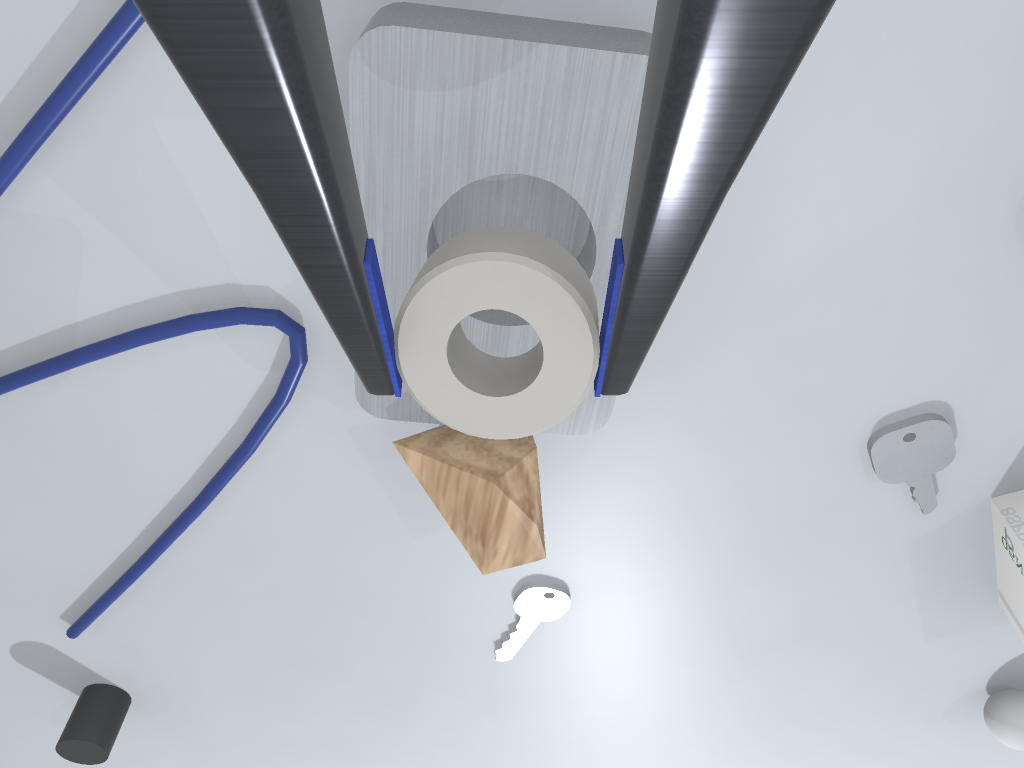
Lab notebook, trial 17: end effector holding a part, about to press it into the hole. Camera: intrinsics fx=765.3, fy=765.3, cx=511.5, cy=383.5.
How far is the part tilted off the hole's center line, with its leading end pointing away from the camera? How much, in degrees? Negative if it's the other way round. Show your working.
If it were straight, the part would be seen about 33° from end-on
It's seen about 24° from end-on
Its rear end leans 33 - 24 = 9° towards the camera, so its leading end points away from the camera
=> 9
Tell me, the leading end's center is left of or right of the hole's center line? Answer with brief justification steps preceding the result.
Leading end at (503, 317), hole at (511, 254)
Gap along the axis ≈ 27.7 mm
Pushed straight in, it lands at (504, 254)
Its miss has a component of 7.3 px left
Scale that way ≈ 4.17 px/mm
Offset = 7.3 / 4.17 = 1.8 mm
=> left
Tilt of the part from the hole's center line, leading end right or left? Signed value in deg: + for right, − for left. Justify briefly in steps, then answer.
Leading end at (503, 317)
10 mm back along its center line: (498, 337)
If it were straight, that would be at (502, 345)
The difference has a component of 4.1 px left
At about 5.0 px/mm, that's 4.1 / 5.0 = 0.8 mm
Its rear end leans asin(0.8 / 10) = 5° that way, so its leading end points right
=> 5
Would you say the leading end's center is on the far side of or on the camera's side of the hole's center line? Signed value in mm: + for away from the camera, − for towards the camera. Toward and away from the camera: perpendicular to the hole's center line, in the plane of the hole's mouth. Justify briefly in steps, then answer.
Leading end at (503, 317), hole at (511, 254)
Gap along the axis ≈ 27.7 mm
Pushed straight in, it lands at (504, 254)
Its miss has a component of 0.1 px away from the camera
Scale that way ≈ 3.73 px/mm
Offset = 0.1 / 3.73 = 0.0 mm
=> 0.0
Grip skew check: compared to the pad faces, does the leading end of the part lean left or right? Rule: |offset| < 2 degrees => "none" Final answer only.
right
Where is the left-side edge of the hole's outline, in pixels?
(426, 254)
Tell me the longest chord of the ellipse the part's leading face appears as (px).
189
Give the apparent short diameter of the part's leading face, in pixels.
172
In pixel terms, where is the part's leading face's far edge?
(501, 399)
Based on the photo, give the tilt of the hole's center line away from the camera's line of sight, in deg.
28
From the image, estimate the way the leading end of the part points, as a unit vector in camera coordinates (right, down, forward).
[0.08, -0.47, 0.88]
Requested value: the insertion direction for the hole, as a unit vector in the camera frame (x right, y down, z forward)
[0.00, -0.61, 0.79]
